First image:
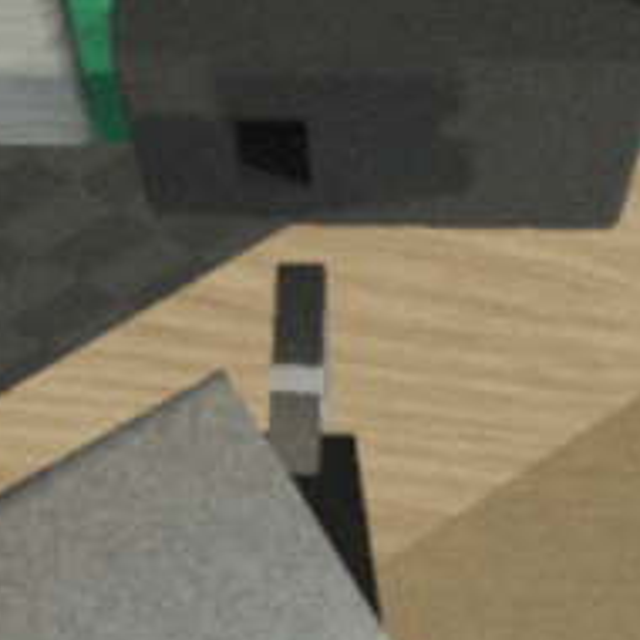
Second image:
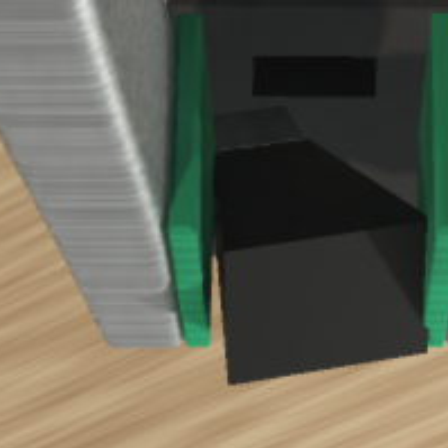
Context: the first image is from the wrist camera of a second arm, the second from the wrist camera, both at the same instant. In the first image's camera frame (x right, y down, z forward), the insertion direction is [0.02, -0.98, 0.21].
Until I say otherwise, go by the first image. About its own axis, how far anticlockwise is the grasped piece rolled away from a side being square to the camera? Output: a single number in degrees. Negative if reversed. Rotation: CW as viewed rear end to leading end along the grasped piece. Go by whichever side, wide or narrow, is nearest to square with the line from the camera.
3
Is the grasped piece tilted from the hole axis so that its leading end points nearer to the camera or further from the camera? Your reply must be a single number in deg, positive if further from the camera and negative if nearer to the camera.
17
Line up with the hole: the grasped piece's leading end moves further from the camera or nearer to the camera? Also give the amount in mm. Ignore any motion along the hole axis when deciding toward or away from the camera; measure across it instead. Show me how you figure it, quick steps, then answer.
The first image: leading end at (304, 309), hole at (270, 154)
The second image: leading end at (230, 125), hole at (314, 76)
Let g be the gap along the axis, d the offset away from the first image's camera, and s the offset to the right in the first image
s ≈ 2.2 mm
In the first image it looks 9.1 mm out along the axis: 0.95 g + 0.32 d = 9.1
In the second image it looks -8.0 mm across the axis (right is positive): -1.0 d - 0.05 s = -8.0
Solving: g = 6.9 mm, d = 7.9 mm
Answer: 7.9 mm nearer
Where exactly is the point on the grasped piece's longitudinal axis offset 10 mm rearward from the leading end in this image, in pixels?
(298, 456)
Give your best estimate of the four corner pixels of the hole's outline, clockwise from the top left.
(227, 118), (306, 119), (311, 188), (237, 187)
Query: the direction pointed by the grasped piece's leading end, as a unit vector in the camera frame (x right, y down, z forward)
[0.03, -0.88, 0.48]
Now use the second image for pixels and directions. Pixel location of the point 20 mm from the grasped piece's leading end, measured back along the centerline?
(286, 226)
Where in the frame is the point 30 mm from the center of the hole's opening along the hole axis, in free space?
(312, 231)
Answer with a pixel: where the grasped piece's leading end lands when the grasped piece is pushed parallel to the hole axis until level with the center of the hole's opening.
(233, 93)
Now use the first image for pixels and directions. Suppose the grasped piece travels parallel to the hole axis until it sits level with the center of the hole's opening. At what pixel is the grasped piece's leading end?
(306, 198)
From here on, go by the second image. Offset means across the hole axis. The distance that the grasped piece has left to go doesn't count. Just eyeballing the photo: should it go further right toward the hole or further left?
It should go further right.
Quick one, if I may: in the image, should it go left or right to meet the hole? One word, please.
right
